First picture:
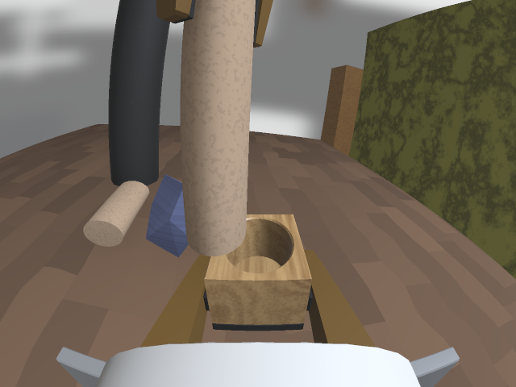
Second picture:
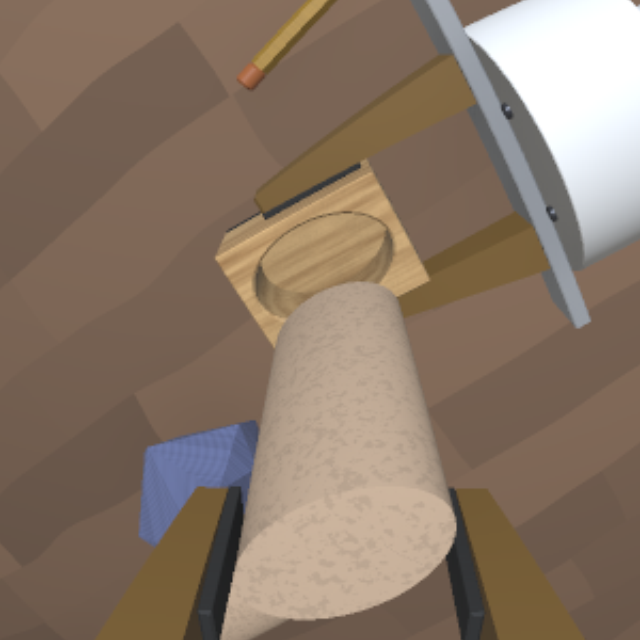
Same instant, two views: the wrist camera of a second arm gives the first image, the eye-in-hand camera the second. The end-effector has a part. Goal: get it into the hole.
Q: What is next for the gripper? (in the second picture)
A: Tilt the part's back end 2.3° away from the viewer, pivoting on its leading end. Turn it 2.6° clockwise, as seen from its back end. Shift the part 3.3 mm to the left and 19.4 mm toward the viewer. Then push it straight in.
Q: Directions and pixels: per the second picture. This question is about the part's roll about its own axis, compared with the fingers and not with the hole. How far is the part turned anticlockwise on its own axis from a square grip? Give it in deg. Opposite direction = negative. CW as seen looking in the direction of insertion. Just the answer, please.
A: 31.5
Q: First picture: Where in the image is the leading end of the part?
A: (216,230)
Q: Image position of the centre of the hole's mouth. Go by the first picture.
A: (258,240)
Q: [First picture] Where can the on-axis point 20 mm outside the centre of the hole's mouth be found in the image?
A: (258,197)
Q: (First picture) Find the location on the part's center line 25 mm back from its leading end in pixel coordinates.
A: (215,177)
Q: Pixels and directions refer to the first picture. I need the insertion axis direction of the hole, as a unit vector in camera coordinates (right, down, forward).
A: [0.00, 0.93, 0.36]
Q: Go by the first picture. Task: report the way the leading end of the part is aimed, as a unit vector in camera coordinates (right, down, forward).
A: [-0.05, 0.93, 0.36]
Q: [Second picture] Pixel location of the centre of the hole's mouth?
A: (323,269)
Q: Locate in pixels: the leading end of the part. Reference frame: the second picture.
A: (337,330)
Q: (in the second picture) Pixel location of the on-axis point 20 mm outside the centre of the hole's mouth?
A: (324,295)
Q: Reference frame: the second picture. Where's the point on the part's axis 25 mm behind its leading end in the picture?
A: (338,367)
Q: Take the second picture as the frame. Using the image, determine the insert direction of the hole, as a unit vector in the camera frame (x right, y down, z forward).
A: [-0.03, -0.44, 0.90]
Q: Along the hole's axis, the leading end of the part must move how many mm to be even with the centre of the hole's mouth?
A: 1.6 mm
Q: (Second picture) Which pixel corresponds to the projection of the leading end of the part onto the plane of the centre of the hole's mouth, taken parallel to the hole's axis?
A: (337,328)
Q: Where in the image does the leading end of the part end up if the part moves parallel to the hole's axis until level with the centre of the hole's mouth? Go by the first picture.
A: (217,233)
